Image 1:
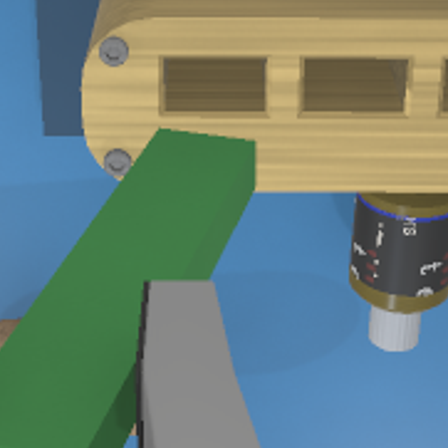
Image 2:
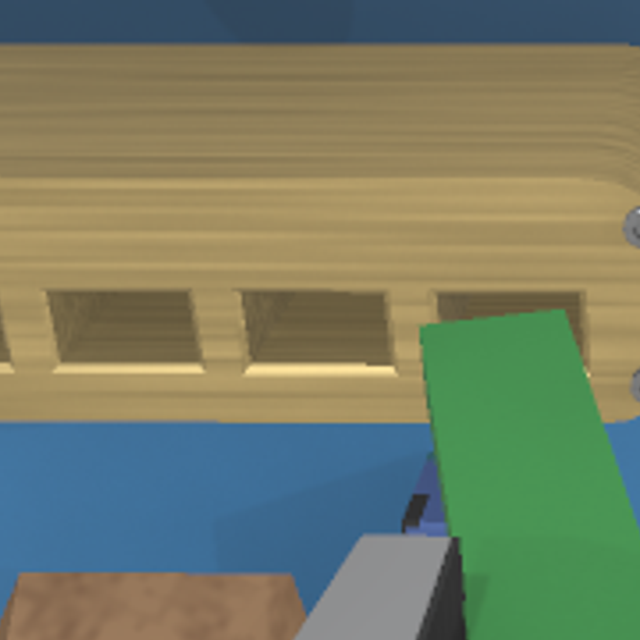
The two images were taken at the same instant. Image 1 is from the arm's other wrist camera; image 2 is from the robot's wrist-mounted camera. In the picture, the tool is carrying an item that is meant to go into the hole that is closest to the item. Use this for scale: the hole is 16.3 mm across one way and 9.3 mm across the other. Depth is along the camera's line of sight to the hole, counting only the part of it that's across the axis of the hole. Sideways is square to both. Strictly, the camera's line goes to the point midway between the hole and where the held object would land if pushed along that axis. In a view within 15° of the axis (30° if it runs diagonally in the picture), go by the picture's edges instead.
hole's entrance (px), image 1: [215, 87]
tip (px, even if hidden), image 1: [208, 155]
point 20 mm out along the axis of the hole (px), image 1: [214, 144]
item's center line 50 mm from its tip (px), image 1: [88, 352]
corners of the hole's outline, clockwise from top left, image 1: [163, 60], [266, 60], [265, 113], [164, 113]
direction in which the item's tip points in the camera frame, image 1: [0.29, -0.41, 0.86]
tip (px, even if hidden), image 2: [493, 347]
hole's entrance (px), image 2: [509, 333]
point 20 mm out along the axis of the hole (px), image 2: [478, 421]
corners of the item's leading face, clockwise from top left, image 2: [427, 328], [554, 313], [558, 366], [432, 381]
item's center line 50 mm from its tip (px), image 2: [560, 620]
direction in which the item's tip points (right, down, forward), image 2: [-0.25, -0.39, 0.89]
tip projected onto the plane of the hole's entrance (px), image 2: [514, 292]
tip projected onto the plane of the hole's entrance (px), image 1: [209, 116]

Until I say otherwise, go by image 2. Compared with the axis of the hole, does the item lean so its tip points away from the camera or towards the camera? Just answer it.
away

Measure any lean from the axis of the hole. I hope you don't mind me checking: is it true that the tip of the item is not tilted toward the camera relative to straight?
Yes

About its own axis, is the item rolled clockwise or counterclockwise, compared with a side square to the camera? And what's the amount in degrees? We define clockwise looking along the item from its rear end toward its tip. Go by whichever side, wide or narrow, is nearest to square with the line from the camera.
clockwise, 8°

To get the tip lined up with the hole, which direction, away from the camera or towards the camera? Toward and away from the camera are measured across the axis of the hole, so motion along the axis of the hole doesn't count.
away

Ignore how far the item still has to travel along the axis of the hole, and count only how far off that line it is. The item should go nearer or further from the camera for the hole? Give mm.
Further, 5.1 mm.

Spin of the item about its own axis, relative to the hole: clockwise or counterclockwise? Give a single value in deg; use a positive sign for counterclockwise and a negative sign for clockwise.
0

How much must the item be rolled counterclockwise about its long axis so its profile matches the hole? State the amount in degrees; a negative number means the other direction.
0

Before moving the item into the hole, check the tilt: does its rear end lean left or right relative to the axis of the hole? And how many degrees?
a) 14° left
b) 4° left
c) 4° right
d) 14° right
d

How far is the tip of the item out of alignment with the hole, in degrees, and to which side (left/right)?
14 degrees, left
